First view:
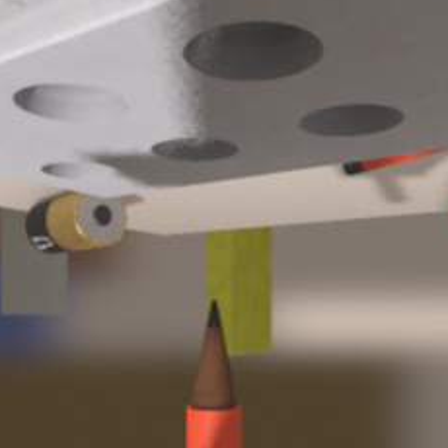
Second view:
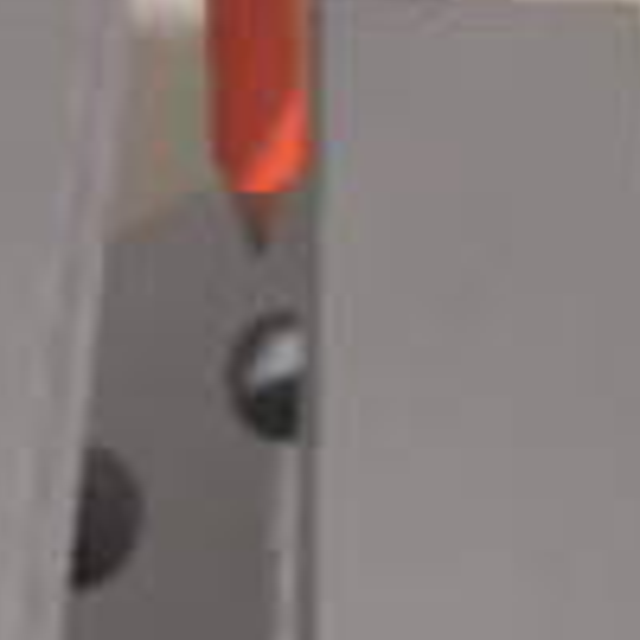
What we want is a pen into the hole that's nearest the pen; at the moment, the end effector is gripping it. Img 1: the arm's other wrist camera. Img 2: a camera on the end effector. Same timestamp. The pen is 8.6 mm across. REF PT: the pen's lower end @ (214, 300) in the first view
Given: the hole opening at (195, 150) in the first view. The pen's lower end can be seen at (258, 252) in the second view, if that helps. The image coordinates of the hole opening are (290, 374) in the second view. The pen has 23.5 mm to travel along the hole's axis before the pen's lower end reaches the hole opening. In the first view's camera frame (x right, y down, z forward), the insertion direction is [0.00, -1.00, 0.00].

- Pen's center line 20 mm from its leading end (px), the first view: (214, 429)
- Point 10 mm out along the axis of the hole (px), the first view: (195, 214)
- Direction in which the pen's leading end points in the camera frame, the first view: [0.00, -1.00, 0.00]
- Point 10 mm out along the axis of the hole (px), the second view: (289, 320)
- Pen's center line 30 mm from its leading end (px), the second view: (253, 59)
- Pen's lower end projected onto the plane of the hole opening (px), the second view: (261, 384)
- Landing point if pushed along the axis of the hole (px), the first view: (214, 148)

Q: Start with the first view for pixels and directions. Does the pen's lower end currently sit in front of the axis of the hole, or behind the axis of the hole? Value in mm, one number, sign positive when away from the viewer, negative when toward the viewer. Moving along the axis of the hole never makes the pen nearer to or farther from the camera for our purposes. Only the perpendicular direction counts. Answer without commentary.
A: -1

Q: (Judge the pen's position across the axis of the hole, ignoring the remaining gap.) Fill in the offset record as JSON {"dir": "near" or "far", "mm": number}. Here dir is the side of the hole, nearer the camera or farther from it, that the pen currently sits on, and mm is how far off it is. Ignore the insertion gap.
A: {"dir": "near", "mm": 1}

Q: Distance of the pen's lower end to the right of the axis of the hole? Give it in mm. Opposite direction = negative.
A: 3

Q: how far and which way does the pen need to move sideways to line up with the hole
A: 3 mm left

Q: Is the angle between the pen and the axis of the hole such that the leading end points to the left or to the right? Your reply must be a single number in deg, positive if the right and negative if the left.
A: 0

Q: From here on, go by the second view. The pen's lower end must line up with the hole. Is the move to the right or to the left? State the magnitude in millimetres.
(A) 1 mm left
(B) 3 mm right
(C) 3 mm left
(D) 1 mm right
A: B

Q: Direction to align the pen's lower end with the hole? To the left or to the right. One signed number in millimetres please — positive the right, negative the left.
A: 3
